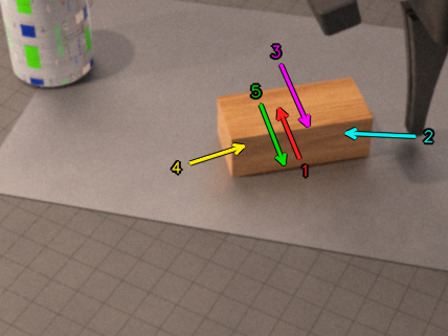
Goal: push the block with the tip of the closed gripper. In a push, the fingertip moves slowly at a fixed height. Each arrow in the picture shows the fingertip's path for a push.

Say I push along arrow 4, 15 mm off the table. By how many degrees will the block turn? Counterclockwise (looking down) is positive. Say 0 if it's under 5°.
0
